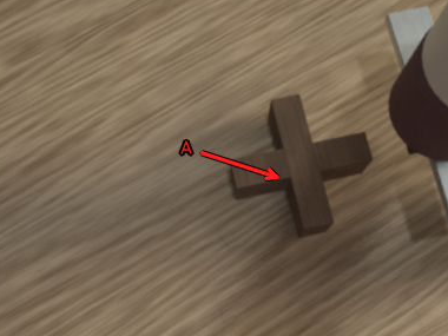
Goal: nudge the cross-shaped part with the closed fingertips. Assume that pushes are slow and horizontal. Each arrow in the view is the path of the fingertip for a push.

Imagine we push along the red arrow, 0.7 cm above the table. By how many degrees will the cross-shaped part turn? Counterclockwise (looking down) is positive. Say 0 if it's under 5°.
25
